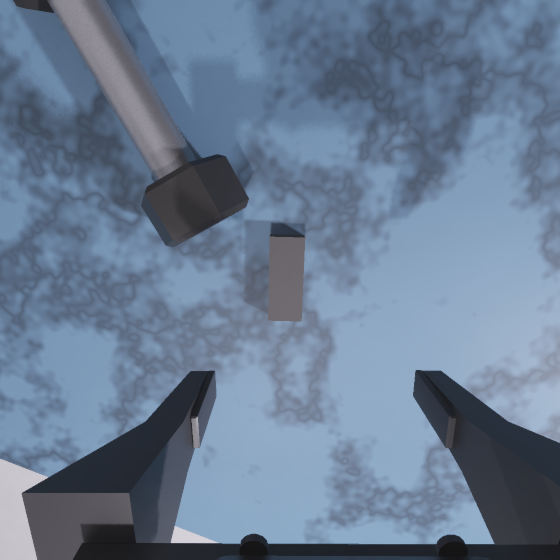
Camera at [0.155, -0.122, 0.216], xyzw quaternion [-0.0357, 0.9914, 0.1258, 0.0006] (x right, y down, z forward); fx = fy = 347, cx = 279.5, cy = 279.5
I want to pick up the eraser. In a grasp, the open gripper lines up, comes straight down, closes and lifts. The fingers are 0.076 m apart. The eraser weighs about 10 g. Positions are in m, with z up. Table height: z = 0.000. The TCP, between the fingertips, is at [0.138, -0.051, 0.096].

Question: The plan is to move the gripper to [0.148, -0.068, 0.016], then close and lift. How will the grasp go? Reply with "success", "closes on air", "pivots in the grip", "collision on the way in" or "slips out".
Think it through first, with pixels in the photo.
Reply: Open fingertips: [226, 284] and [353, 284]
Their height above the table: 0.016 m
Way in: clear.
Between the pads: nothing. They close 0.004 m short of it.
Answer: closes on air

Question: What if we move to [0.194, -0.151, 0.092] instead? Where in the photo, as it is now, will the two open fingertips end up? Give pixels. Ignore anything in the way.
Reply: [52, 89] and [287, 86]

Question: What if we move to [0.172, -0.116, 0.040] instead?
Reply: [171, 199] and [326, 198]
